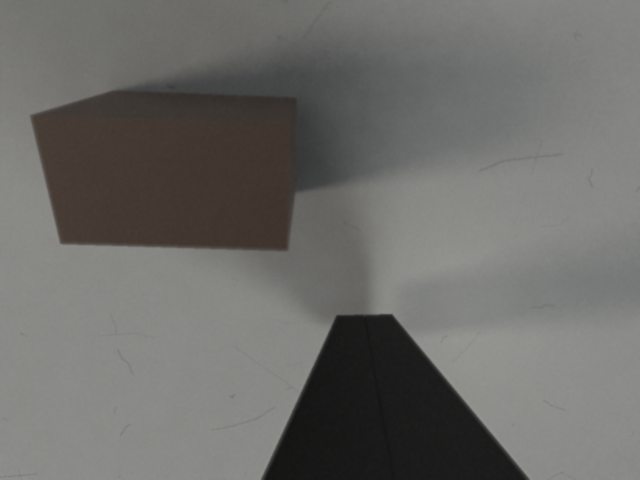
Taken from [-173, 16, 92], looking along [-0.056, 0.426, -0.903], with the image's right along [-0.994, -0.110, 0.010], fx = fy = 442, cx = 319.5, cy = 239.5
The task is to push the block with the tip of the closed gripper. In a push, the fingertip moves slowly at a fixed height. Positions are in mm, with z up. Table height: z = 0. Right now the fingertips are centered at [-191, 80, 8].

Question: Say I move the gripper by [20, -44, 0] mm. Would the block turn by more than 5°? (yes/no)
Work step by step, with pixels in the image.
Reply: The push goes from [363, 337] to [295, 141].
In the image, it goes mostly up.
The center of mass is at [191, 162]. Projected to the push's height, it's at [199, 153].
The push's line passes right of the center of mass.
Pushing up, right of the center of mass, turns it counterclockwise.
Answer: yes
